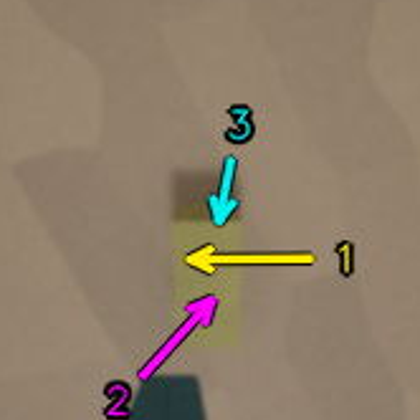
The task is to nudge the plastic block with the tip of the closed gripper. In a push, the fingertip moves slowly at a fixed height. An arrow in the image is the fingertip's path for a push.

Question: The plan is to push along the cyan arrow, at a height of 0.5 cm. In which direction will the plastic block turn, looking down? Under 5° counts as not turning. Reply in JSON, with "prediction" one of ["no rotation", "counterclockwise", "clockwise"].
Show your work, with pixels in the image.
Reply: The push goes from (231, 160) to (219, 220).
In the image, it goes mostly down.
The center of mass is at (208, 277).
The push's line passes through the center of mass.
Pushing down, through the center of mass, slides it with almost no turn.
Answer: {"prediction": "no rotation"}
